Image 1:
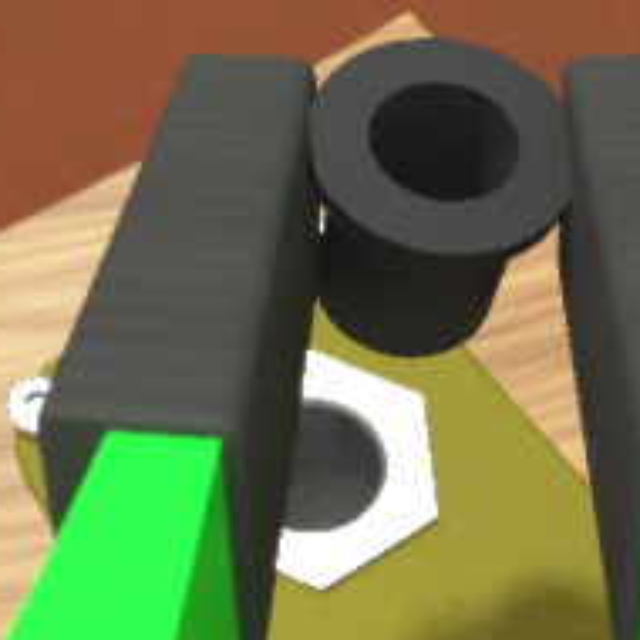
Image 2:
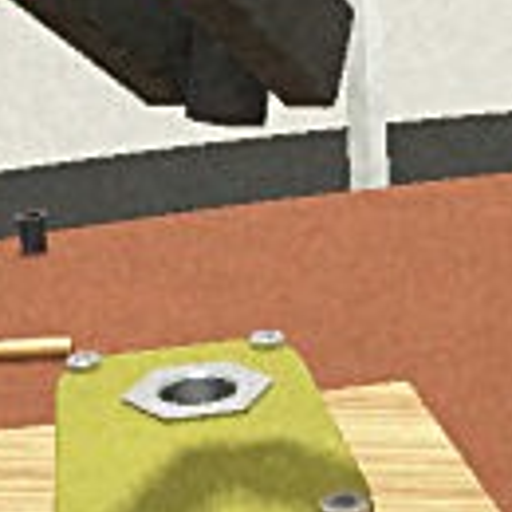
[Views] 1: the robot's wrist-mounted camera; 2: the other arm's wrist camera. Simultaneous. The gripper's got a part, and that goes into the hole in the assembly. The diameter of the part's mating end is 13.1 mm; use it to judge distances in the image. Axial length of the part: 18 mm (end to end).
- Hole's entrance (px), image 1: (310, 464)
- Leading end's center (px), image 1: (403, 281)
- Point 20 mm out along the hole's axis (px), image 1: (294, 399)
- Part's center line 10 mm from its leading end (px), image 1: (425, 208)
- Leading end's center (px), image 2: (225, 120)
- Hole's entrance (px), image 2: (197, 388)
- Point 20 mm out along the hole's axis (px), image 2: (187, 279)
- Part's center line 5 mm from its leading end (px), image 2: (229, 90)
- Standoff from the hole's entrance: 48 mm
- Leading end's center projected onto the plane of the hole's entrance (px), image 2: (246, 396)
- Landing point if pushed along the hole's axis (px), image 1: (413, 471)

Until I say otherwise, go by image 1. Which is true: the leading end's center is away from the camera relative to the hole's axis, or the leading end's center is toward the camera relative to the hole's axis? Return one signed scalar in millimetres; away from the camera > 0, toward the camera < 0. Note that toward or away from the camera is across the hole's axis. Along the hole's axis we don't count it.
-2

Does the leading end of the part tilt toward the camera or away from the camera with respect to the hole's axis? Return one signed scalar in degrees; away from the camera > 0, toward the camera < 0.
-4.9

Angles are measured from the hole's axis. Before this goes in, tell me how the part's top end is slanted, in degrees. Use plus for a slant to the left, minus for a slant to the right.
-10.1°

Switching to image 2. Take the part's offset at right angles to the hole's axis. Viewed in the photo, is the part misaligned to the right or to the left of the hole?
Right

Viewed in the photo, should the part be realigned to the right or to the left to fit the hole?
Left
